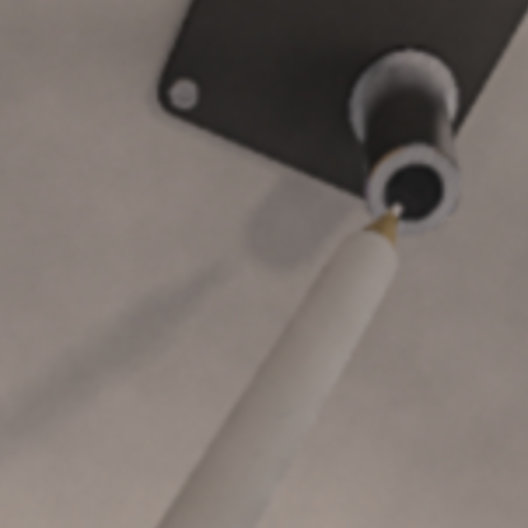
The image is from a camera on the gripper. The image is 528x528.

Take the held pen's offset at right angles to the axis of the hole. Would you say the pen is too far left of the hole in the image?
Yes

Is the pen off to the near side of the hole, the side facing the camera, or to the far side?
near

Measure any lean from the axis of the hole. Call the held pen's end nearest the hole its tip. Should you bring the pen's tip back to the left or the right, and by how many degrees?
The left, 14°

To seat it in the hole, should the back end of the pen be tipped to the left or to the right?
right

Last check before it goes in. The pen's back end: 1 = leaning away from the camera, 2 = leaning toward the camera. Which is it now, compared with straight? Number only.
2
